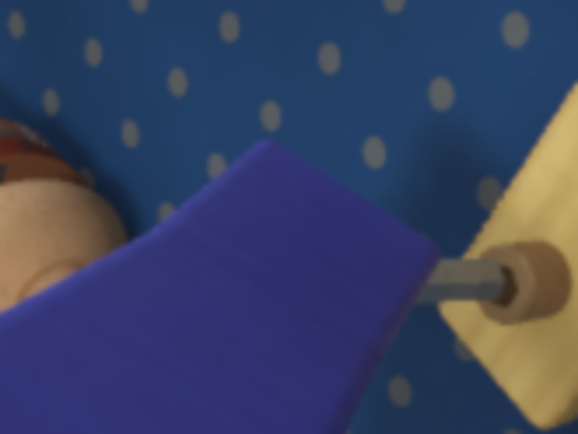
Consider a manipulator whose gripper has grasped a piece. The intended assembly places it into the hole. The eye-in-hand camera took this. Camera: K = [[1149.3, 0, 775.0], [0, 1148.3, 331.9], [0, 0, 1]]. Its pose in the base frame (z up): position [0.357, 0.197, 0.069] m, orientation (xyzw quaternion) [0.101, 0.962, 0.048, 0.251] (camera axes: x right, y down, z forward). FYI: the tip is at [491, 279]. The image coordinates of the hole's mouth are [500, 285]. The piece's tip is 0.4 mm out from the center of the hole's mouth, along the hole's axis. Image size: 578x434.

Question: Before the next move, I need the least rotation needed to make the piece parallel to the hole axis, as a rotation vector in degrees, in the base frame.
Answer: [-6, -4, 0]
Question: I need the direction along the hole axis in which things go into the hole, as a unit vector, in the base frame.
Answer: [0.00, 0.00, -1.00]
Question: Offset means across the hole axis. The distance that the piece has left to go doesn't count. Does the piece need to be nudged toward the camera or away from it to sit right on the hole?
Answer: Toward it
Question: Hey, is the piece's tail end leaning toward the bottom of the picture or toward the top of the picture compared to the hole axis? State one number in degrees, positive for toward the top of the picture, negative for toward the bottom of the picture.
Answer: +6
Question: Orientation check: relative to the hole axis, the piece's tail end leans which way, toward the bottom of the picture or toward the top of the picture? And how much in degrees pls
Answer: 6° up
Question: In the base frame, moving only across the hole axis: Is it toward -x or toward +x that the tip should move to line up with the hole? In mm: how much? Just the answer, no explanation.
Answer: 0.7 mm -x
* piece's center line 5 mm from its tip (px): [456, 280]
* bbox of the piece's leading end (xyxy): [477, 259, 506, 299]
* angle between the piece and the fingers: 41°
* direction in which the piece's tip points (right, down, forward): [0.55, -0.05, 0.83]
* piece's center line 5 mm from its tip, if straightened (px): [459, 284]
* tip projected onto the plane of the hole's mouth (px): [493, 278]
